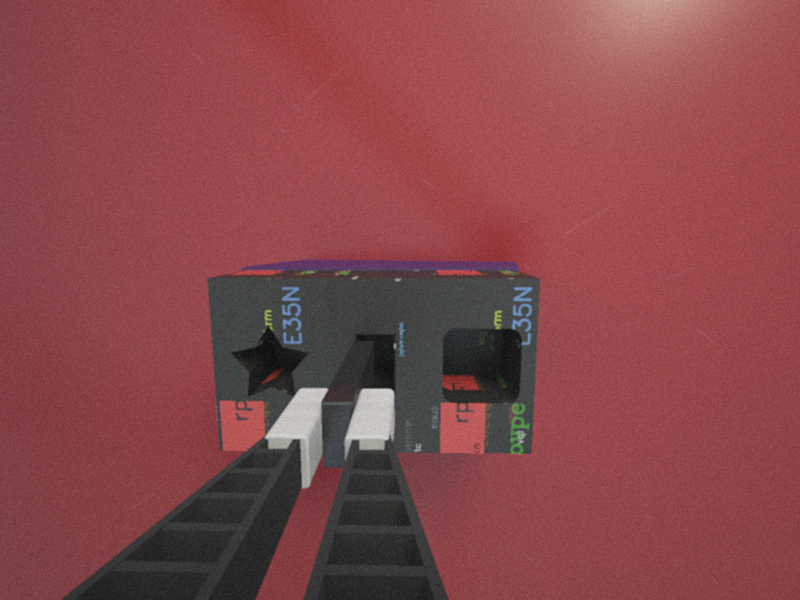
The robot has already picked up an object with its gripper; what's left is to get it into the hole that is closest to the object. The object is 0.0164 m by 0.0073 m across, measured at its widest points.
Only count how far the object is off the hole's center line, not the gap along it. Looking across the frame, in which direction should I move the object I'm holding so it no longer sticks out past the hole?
To the right.
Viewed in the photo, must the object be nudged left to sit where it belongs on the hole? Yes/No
No
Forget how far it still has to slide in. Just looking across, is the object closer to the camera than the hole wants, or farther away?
closer
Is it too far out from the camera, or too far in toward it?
Too far in toward the camera, 1.1 mm.
